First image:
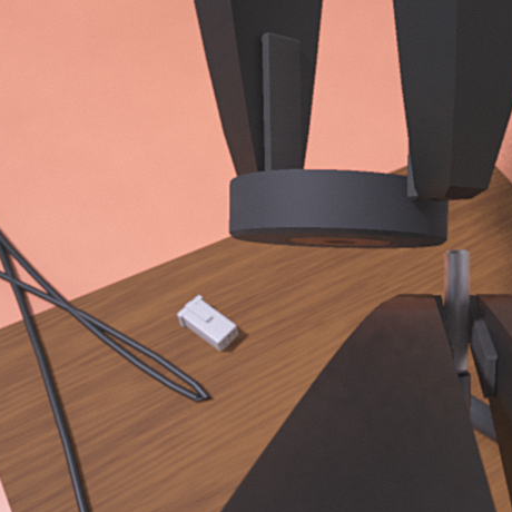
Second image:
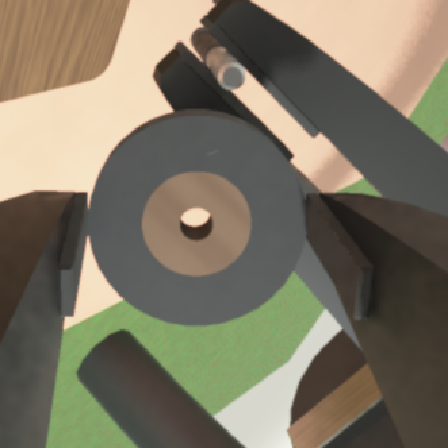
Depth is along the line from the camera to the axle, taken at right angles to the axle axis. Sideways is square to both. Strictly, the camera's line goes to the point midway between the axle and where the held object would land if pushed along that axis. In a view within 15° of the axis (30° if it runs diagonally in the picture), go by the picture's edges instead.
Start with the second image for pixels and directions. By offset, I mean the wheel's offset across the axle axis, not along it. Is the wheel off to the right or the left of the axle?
It's off to the left.

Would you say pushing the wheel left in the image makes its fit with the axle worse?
Yes

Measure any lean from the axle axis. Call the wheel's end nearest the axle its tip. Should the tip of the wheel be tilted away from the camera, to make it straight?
No

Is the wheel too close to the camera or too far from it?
Too far

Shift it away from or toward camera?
Toward
